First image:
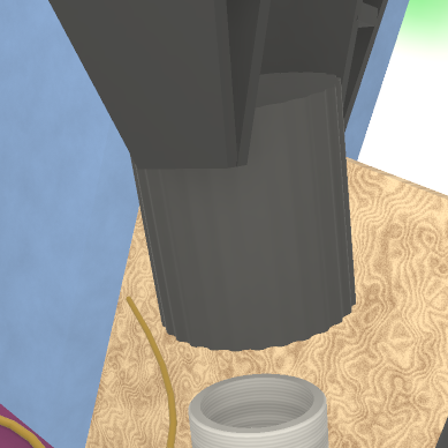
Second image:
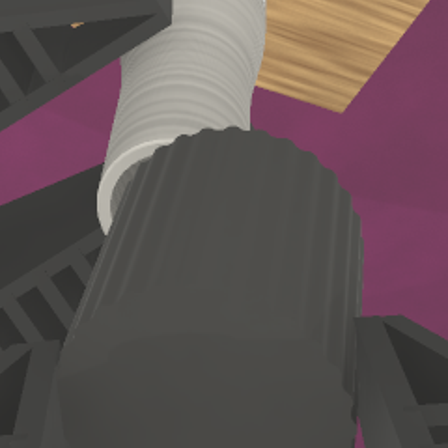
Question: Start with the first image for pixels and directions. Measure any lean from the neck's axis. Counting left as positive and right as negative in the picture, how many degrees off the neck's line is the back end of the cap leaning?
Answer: 3°
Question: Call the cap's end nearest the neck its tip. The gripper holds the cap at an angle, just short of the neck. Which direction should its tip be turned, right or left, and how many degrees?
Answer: Left, 3 degrees
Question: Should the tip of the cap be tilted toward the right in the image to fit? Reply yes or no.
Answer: no
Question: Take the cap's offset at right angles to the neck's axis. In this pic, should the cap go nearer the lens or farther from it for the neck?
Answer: Nearer
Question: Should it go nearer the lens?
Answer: Yes
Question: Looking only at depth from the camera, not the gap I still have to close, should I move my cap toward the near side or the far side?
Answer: Toward the near side.
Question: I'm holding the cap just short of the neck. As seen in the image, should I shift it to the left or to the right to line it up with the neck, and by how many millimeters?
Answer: To the left, 0.8 mm
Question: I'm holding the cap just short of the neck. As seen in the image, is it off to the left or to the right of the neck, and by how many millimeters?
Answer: To the right, 0.8 mm
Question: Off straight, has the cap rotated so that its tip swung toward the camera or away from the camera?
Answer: Away from the camera
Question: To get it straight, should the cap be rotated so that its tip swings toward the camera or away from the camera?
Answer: Toward the camera
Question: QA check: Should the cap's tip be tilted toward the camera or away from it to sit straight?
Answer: The tip should be tilted 6° toward the camera.
